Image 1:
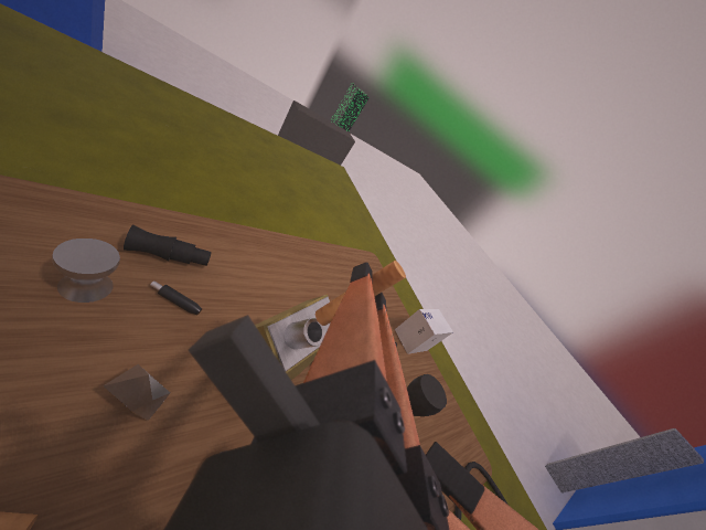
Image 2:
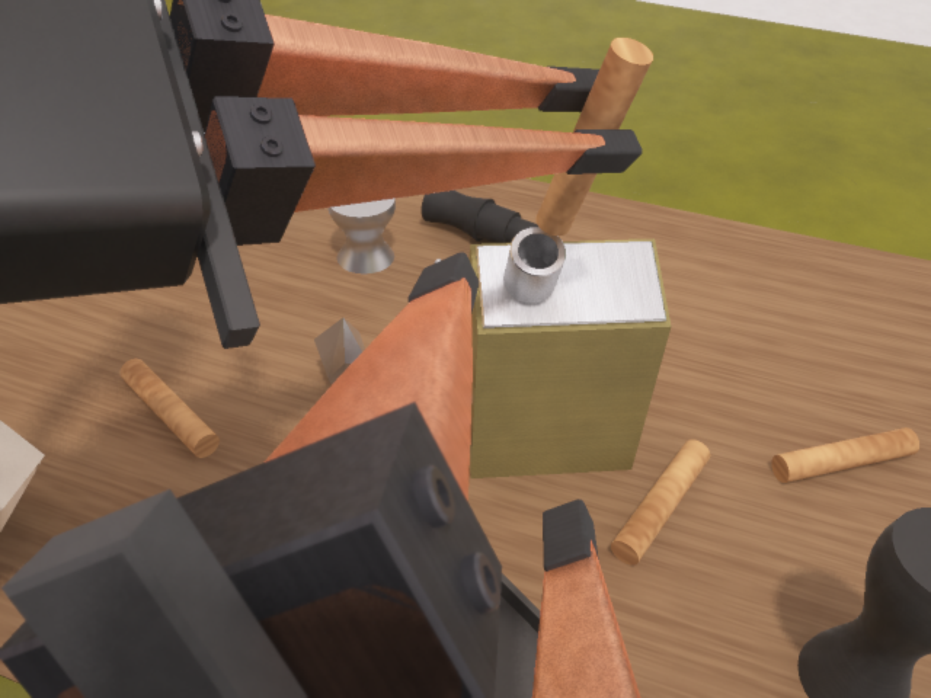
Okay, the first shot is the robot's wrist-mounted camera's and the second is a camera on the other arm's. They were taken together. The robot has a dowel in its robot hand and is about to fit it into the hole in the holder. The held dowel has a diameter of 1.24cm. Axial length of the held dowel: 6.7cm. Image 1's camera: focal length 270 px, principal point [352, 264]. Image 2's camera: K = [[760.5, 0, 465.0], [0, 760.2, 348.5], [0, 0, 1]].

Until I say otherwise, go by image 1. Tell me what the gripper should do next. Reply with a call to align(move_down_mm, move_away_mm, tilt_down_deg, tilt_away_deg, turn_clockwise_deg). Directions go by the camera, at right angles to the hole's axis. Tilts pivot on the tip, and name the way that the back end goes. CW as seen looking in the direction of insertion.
align(8.6, -3.1, 16, -8, 0)

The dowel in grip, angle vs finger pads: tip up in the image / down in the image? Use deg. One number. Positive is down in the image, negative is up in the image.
+13
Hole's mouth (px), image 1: [314, 331]
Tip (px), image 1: [321, 317]
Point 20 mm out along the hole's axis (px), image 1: [335, 327]
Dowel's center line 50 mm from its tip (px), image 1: [378, 282]
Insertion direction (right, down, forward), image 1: [-0.77, 0.28, 0.58]
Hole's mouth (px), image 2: [538, 251]
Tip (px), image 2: [553, 222]
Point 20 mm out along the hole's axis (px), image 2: [547, 219]
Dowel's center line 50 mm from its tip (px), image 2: [608, 101]
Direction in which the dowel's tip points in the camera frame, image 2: [-0.24, 0.58, 0.78]
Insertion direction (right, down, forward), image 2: [-0.06, 0.38, 0.92]
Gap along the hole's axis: 5.8 mm
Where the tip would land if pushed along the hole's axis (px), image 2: [550, 231]
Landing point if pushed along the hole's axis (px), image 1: [315, 319]

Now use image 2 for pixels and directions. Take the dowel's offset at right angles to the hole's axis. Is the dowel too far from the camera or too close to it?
Too far from the camera, by 8.9 mm.

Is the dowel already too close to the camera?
No

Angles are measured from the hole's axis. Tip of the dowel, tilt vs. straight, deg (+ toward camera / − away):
16°

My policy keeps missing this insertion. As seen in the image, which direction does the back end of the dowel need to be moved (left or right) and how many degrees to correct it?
Left, 6 degrees
